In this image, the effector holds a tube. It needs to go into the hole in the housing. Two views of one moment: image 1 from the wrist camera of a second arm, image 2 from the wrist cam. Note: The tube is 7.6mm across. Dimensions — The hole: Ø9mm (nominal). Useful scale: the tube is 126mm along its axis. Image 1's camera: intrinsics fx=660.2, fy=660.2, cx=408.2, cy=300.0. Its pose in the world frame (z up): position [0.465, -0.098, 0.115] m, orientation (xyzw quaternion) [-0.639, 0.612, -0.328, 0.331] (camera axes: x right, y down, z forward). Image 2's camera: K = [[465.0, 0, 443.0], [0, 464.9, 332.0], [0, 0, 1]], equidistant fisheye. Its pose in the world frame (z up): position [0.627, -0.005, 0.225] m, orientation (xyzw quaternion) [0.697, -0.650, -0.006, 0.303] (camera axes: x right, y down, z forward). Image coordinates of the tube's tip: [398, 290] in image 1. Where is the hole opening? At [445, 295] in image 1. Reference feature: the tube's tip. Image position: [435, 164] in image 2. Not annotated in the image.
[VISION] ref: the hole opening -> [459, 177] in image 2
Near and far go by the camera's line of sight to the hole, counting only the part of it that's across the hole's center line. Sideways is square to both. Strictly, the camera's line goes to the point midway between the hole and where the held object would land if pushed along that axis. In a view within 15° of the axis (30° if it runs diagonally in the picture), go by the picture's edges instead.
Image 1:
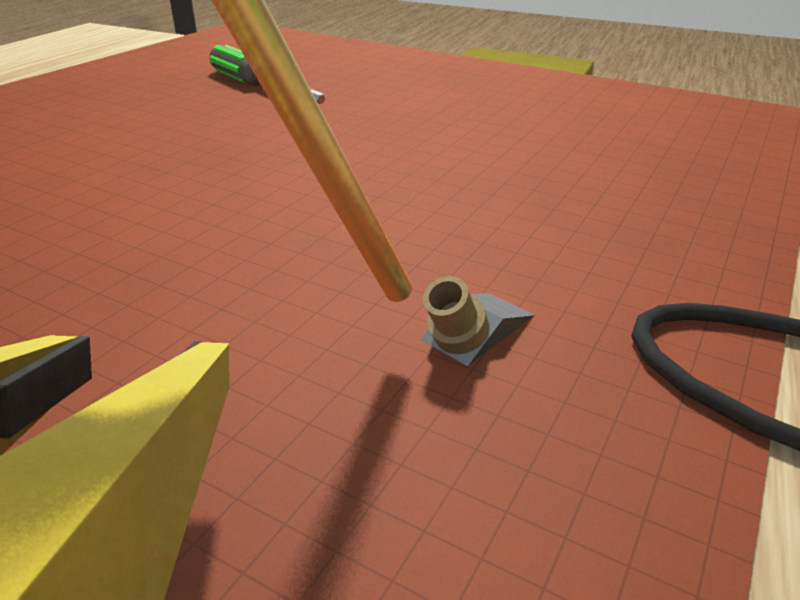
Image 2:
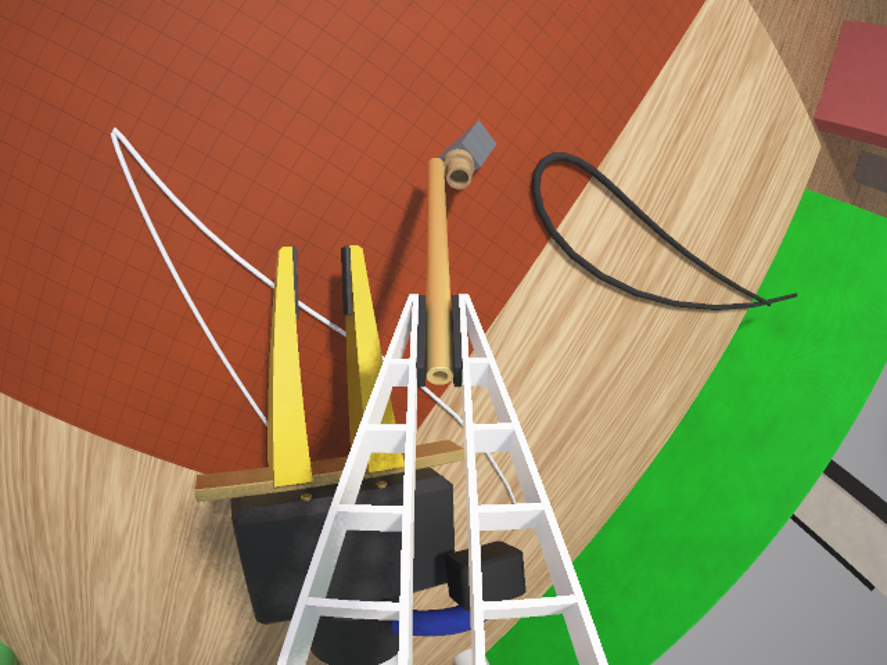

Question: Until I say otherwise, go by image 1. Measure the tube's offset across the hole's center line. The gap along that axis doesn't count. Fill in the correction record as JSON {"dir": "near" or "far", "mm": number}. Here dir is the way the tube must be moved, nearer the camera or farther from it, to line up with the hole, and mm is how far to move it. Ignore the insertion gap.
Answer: {"dir": "near", "mm": 8.7}
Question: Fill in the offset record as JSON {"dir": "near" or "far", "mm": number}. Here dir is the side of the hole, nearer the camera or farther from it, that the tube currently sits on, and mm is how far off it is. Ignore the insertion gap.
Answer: {"dir": "far", "mm": 8.7}
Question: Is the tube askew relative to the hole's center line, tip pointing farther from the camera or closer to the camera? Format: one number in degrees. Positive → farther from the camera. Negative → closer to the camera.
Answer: 1
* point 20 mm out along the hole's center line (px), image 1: [423, 249]
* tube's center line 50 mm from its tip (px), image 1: [326, 159]
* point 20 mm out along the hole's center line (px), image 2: [460, 197]
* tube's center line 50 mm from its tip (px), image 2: [436, 219]
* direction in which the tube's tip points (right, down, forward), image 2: [-0.02, -0.72, 0.69]
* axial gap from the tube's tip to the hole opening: 0.2 mm
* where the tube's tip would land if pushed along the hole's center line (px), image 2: [435, 164]
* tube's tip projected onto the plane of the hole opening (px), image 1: [399, 290]
